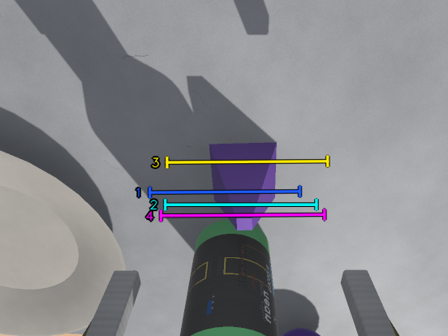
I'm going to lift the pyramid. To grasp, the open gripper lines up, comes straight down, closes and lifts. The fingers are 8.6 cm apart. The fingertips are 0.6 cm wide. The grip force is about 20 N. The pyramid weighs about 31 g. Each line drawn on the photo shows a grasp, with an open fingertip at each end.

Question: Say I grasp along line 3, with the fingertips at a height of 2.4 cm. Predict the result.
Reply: The fingers miss it, and close on air.
